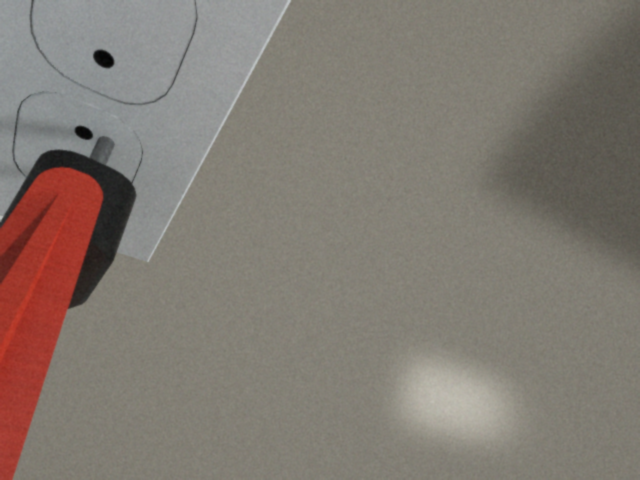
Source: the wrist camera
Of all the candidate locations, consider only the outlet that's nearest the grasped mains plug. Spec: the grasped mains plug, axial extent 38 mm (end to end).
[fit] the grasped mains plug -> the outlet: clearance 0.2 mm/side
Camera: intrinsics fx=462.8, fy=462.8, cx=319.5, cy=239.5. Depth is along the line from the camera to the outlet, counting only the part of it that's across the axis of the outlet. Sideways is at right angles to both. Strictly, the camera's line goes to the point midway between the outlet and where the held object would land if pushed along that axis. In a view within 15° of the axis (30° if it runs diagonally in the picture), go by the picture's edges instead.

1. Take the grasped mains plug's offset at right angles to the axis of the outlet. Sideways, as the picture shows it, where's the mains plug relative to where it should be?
Too far right
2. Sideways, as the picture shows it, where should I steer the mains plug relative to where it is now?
Further left
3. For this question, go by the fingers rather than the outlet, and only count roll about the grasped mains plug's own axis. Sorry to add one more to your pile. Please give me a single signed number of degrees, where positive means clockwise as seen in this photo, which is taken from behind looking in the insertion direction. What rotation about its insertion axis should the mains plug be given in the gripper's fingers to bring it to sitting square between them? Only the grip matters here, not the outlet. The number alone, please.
-6
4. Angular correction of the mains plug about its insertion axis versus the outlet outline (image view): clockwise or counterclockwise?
counterclockwise
